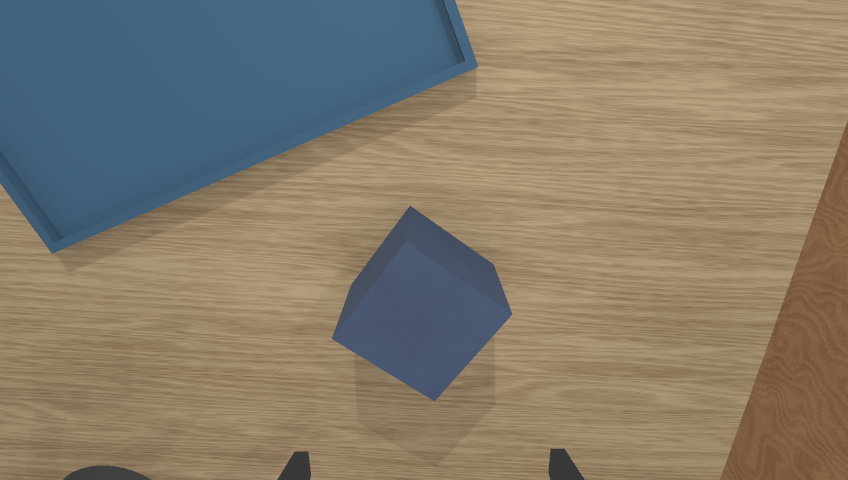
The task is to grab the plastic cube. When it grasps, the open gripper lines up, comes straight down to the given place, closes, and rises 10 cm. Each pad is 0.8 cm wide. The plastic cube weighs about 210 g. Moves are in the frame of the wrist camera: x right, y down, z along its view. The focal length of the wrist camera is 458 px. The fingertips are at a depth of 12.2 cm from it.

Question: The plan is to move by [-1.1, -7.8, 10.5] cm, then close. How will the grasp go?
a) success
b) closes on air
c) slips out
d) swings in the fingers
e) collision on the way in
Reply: b
